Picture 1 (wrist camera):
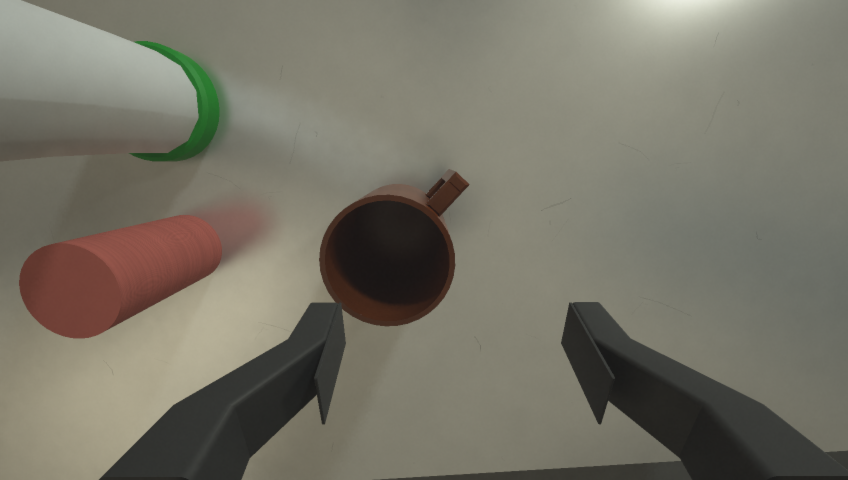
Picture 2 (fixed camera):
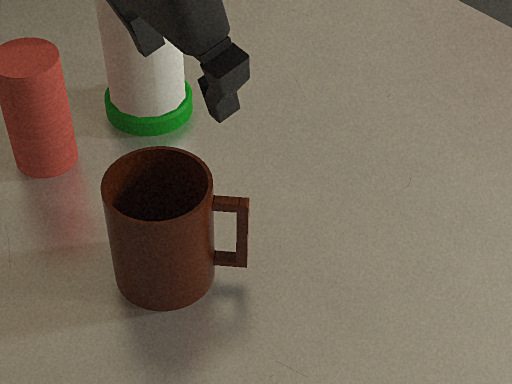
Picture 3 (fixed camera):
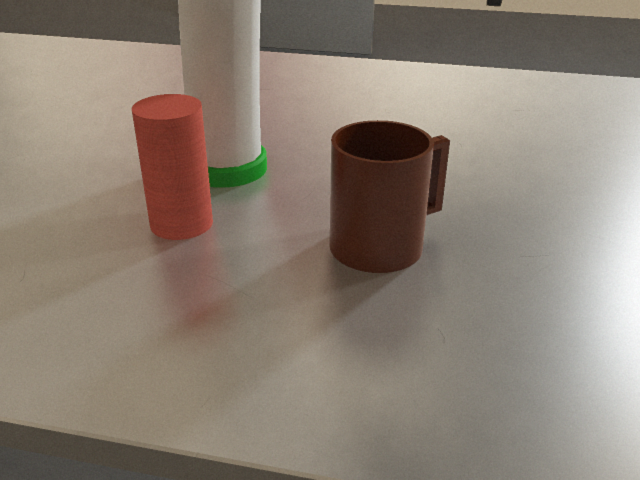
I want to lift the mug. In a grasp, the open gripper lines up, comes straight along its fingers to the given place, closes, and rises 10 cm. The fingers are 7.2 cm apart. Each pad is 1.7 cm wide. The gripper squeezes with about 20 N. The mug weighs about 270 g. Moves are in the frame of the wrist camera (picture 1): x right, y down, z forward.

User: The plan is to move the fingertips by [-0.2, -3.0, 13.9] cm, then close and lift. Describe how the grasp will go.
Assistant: It's held firmly, and lifts cleanly.

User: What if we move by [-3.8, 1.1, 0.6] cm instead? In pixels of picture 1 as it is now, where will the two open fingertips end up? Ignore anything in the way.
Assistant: [235, 352] and [446, 352]

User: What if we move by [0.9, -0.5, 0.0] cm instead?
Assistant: [371, 307] and [592, 307]

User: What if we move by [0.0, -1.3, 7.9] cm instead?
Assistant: [374, 265] and [510, 265]

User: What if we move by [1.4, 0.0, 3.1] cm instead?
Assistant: [393, 306] and [571, 306]

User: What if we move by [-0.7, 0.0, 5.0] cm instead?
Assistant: [351, 299] and [509, 299]

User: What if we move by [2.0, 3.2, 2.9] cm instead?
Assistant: [408, 388] and [588, 387]

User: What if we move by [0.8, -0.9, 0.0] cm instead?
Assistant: [367, 295] and [588, 295]

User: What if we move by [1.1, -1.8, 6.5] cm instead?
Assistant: [393, 259] and [539, 258]
